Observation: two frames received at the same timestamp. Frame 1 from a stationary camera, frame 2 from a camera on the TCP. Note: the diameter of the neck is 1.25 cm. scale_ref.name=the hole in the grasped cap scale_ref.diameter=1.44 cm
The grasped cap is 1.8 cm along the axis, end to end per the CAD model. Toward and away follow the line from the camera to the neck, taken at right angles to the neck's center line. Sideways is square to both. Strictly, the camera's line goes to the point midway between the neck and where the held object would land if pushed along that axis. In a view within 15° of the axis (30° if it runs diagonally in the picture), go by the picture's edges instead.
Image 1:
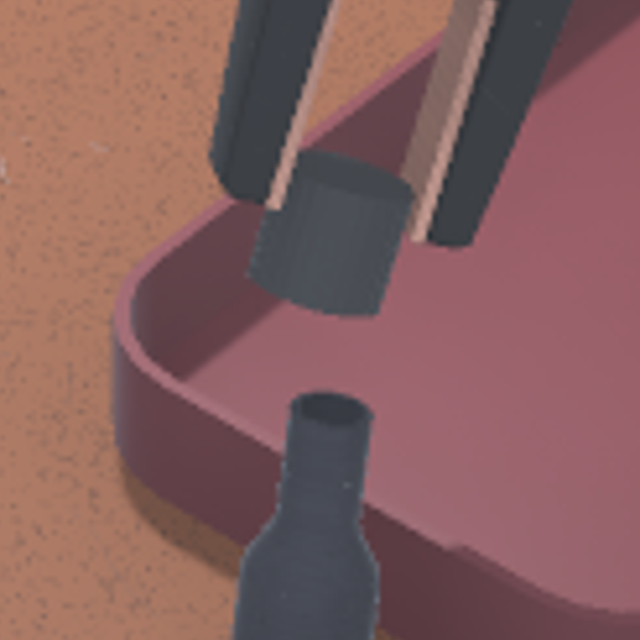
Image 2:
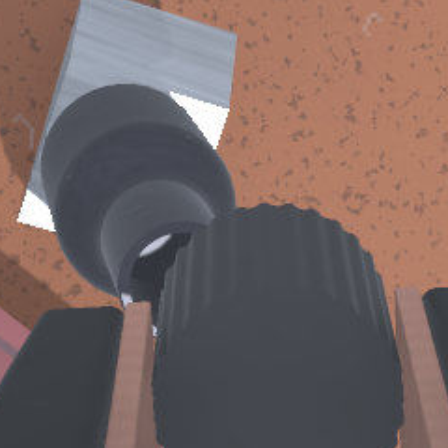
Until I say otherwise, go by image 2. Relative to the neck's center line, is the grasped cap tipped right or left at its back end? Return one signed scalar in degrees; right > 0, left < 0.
-11
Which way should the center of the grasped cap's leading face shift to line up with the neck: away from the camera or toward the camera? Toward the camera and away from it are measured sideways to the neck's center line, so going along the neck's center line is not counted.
away
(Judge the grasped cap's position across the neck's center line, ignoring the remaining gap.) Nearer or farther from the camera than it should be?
nearer
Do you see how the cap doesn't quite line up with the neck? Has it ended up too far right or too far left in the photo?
It's ended up too far right.
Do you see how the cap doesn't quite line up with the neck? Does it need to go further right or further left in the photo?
It needs to go further left.
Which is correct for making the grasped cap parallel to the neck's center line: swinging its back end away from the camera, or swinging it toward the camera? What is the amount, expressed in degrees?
0 degrees
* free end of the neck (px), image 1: [331, 409]
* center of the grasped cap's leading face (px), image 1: [313, 290]
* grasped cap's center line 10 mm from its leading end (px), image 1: [333, 225]
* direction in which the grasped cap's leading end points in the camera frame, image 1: [-0.26, 0.93, 0.25]
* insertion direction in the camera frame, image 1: [-0.09, 0.93, 0.36]
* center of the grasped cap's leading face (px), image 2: [272, 309]
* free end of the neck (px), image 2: [180, 282]
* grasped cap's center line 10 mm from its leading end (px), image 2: [275, 359]
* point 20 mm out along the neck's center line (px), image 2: [213, 351]
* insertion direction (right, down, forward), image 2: [-0.18, -0.15, 0.97]
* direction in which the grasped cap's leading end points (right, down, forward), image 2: [-0.01, -0.24, 0.97]
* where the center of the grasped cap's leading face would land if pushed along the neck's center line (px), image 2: [232, 245]
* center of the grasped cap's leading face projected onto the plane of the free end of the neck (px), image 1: [297, 417]
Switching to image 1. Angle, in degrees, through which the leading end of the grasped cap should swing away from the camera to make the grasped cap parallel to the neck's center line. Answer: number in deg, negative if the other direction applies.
7
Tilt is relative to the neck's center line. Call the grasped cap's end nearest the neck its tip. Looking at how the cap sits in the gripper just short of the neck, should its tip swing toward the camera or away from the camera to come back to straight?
Its tip should swing 7° away from the camera.
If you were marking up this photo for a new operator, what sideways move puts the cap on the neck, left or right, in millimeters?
Right, 5 mm
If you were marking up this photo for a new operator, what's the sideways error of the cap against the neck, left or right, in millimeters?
Left, 5 mm
